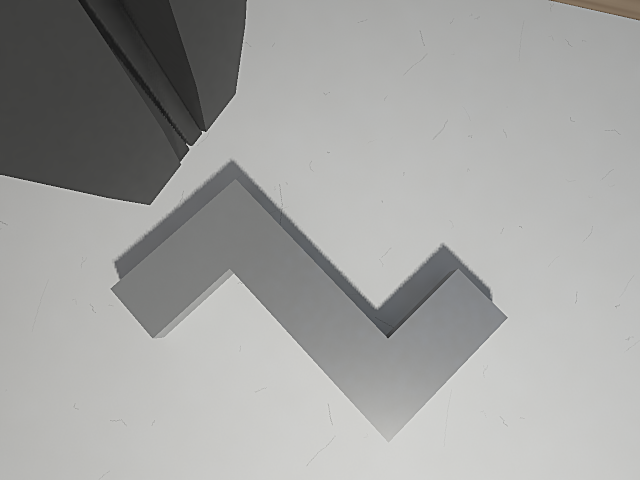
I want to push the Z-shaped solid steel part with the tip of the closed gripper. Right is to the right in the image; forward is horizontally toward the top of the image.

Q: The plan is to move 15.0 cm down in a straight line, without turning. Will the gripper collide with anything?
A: Yes.
